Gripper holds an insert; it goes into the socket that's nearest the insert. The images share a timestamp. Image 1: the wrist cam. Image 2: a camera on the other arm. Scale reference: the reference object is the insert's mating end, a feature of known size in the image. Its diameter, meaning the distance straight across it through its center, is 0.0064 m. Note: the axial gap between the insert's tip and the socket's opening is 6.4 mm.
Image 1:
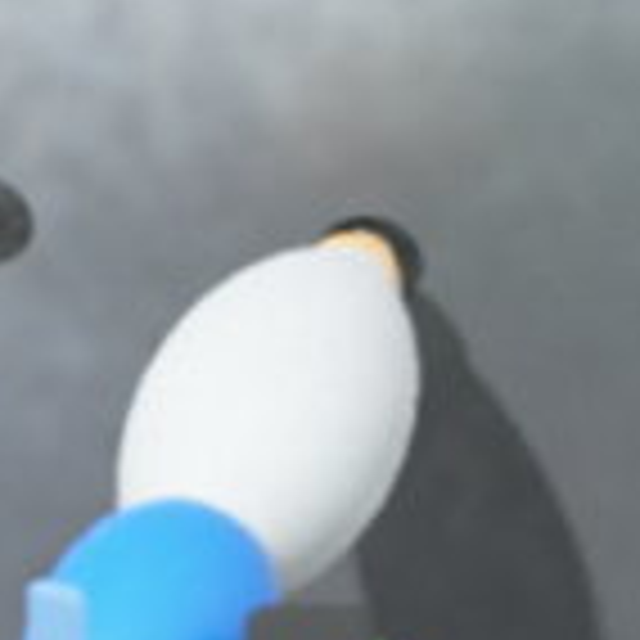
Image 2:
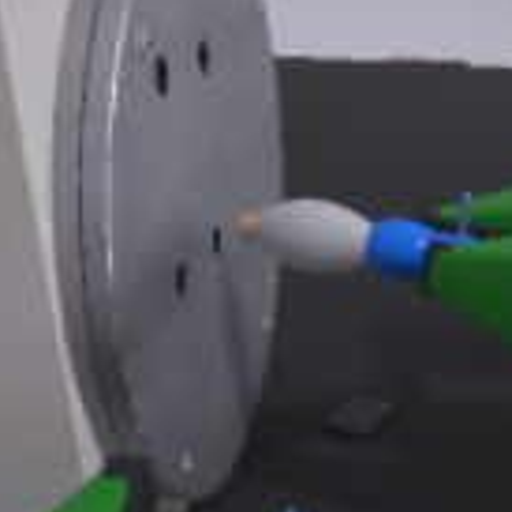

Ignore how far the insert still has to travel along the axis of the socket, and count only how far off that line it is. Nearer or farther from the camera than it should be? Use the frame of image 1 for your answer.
nearer
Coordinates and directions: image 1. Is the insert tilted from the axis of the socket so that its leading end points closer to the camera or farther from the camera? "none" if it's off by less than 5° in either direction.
none
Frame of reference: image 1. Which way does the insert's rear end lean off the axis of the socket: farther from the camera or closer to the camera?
Farther
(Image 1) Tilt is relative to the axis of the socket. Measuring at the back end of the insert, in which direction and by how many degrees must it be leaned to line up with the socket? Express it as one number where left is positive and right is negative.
-10°
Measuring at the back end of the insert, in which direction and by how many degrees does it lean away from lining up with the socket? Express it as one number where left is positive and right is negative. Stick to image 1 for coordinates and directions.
+10°
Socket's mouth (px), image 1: [368, 264]
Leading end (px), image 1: [363, 260]
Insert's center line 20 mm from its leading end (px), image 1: [270, 427]
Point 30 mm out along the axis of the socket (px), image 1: [312, 521]
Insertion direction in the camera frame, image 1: [0.19, -0.66, 0.72]
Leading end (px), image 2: [240, 225]
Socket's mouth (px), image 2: [216, 241]
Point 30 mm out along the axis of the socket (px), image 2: [334, 250]
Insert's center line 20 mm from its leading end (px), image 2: [316, 237]
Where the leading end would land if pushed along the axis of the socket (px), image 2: [215, 223]
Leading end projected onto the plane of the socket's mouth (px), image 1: [374, 210]
